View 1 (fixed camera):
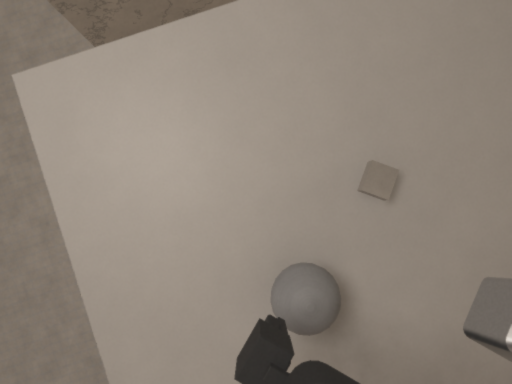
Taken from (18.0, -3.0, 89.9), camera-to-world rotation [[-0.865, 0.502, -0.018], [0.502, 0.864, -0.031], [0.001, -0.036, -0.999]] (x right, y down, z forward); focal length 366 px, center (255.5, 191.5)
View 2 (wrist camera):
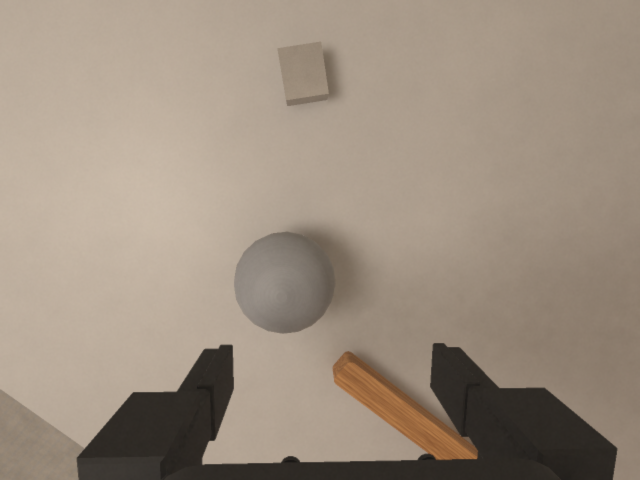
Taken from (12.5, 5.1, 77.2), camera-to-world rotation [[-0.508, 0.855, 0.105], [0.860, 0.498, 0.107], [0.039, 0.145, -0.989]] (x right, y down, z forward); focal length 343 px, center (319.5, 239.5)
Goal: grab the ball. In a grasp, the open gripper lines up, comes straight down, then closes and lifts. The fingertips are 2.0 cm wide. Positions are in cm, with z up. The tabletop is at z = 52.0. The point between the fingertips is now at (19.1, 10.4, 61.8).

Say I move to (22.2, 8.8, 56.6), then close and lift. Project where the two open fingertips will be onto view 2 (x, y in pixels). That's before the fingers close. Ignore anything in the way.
(203, 353) and (354, 352)

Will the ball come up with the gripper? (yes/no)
no

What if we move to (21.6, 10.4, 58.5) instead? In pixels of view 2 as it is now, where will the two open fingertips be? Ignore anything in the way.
(224, 373) and (387, 372)

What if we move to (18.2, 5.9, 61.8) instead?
(156, 306) and (362, 306)

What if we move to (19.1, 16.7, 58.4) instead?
(340, 387) and (497, 385)

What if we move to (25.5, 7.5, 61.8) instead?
(117, 447) and (313, 444)

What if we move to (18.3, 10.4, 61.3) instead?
(243, 349) and (436, 347)

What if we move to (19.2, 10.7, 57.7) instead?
(251, 335) and (409, 334)

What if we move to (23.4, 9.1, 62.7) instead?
(157, 441) and (364, 438)

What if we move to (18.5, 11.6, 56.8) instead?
(271, 327) and (423, 326)
